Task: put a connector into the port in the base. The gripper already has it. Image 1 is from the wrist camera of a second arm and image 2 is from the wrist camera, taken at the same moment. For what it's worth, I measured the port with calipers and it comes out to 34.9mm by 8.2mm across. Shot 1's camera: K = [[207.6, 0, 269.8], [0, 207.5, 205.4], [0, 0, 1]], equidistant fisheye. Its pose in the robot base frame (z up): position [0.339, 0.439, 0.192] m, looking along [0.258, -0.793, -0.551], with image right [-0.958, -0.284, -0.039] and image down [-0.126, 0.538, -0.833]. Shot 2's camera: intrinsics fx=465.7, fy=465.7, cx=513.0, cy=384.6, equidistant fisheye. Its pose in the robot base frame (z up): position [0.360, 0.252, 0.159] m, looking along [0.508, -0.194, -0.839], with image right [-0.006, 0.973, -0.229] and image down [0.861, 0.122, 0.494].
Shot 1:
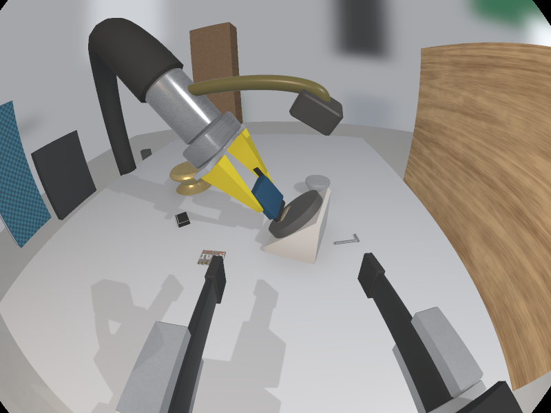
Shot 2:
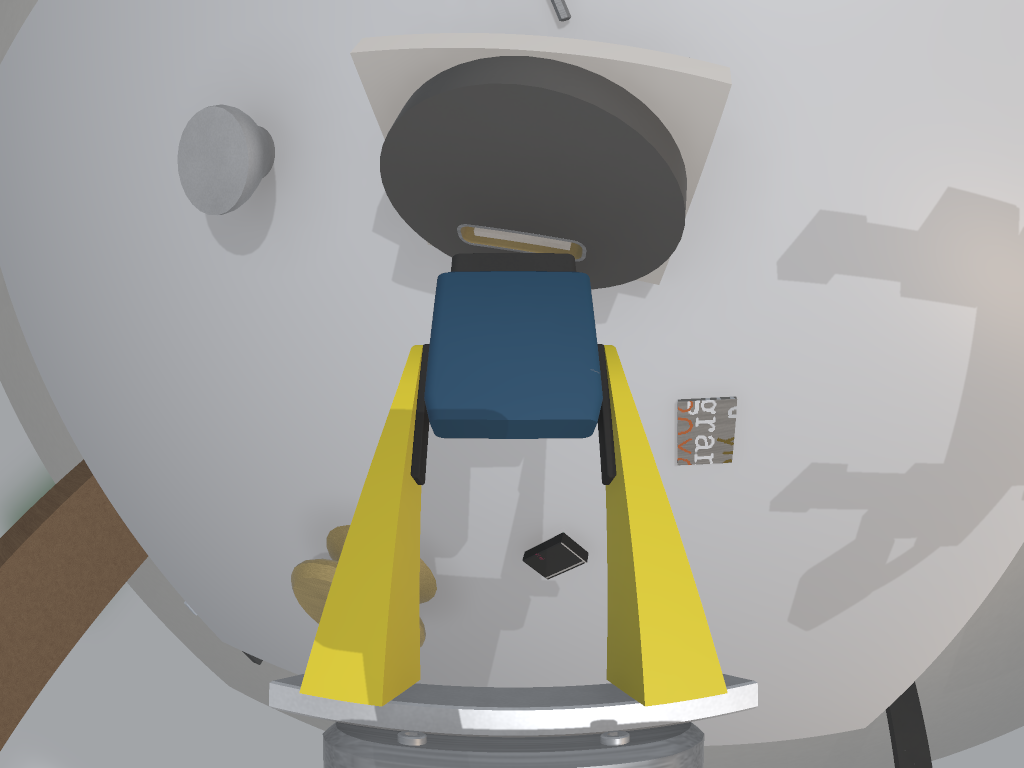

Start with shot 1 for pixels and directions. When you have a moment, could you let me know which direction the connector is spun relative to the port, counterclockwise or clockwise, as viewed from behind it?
Clockwise

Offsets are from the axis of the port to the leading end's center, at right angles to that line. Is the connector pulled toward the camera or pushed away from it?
pushed

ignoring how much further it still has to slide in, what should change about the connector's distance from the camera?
make it closer

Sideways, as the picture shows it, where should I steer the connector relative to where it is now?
Further right

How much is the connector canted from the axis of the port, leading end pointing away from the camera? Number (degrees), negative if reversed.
+17

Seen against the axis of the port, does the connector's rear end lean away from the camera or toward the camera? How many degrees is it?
17 degrees toward
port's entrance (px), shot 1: x=284, y=213
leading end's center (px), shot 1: x=280, y=211
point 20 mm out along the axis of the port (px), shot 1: x=274, y=202
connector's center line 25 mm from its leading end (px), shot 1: x=269, y=199
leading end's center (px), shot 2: x=513, y=261
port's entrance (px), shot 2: x=520, y=242
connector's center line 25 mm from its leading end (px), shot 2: x=513, y=335
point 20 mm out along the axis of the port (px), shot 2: x=502, y=303
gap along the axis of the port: 4.6 mm
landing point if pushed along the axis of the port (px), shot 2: x=517, y=248
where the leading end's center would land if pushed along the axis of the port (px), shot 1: x=282, y=214
